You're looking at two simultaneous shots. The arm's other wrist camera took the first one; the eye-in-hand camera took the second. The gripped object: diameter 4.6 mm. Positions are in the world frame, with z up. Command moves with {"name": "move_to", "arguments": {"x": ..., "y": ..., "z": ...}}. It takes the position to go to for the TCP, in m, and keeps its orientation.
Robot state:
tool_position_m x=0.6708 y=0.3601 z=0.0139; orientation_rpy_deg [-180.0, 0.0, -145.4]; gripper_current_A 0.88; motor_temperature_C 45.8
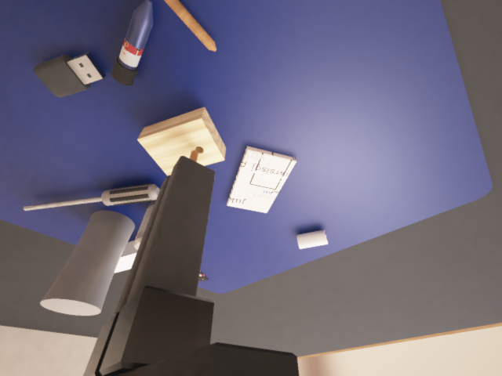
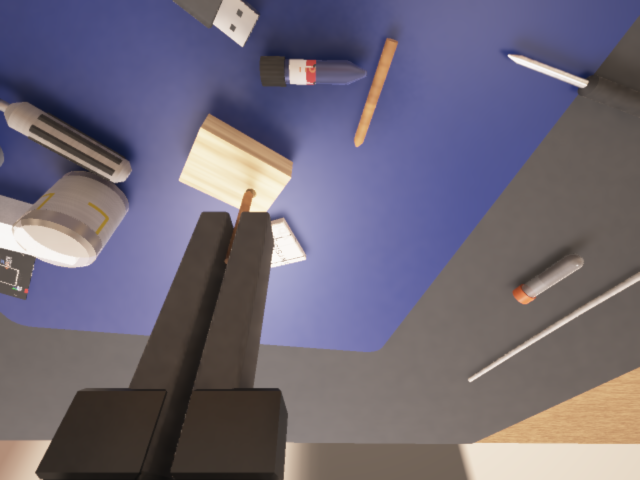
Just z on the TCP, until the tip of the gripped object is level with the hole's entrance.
{"name": "move_to", "arguments": {"x": 0.6708, "y": 0.3601, "z": 0.0119}}
